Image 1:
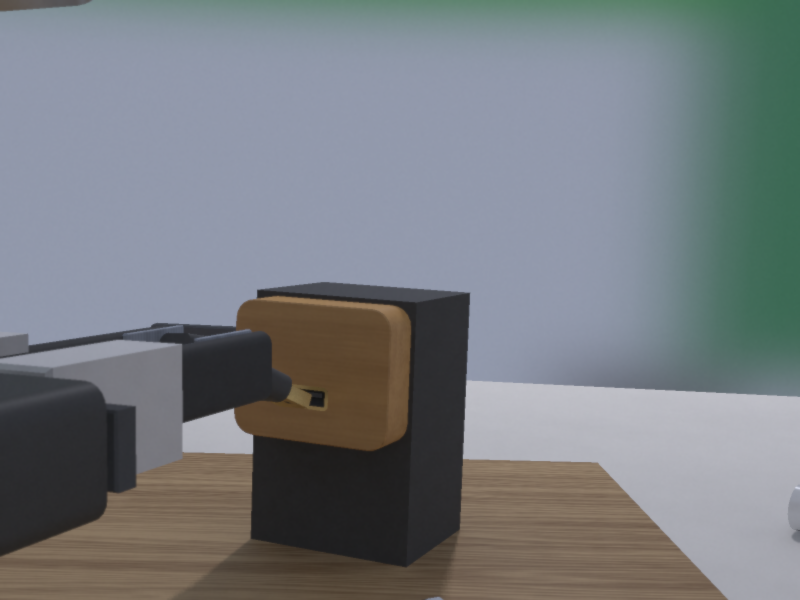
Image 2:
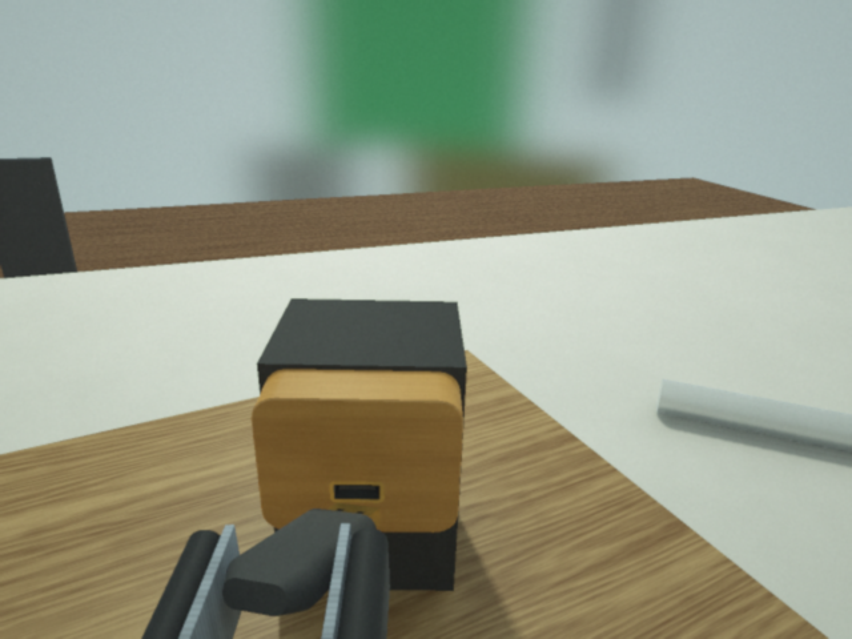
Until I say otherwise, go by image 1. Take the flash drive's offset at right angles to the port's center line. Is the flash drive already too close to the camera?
Yes

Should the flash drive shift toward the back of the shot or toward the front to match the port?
Toward the back

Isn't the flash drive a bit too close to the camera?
Yes

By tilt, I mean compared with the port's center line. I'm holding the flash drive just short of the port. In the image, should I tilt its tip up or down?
Up

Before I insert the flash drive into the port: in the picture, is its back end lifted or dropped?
Lifted

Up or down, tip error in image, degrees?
Down 29°

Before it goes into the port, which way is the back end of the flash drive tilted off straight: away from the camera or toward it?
The back end is tilted 6° away from the camera.

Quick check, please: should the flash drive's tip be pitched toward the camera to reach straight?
No
